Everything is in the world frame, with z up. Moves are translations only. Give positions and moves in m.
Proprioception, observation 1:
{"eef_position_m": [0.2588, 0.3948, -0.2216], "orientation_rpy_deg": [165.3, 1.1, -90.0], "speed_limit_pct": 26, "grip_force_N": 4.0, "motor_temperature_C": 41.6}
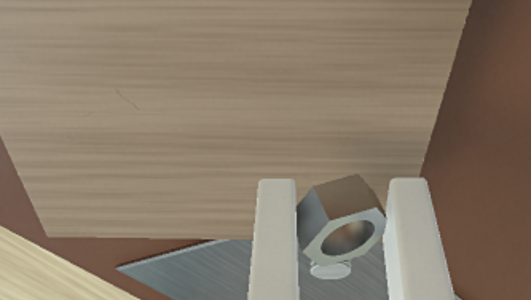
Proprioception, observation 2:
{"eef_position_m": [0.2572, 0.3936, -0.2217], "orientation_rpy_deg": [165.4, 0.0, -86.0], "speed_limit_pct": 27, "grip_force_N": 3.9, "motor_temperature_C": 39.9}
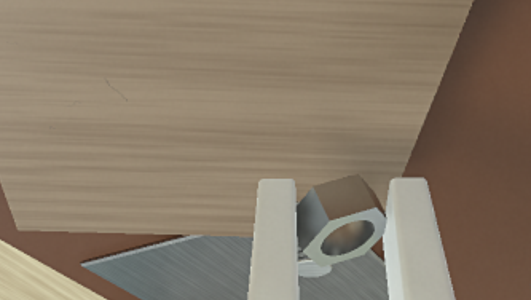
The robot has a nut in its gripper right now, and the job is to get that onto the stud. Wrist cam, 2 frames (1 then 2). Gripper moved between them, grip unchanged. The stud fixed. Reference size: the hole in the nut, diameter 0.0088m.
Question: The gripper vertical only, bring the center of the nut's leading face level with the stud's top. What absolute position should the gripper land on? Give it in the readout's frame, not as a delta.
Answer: [0.2572, 0.3936, -0.2254]

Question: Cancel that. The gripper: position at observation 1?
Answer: [0.2588, 0.3948, -0.2216]

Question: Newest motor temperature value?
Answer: 39.9 C
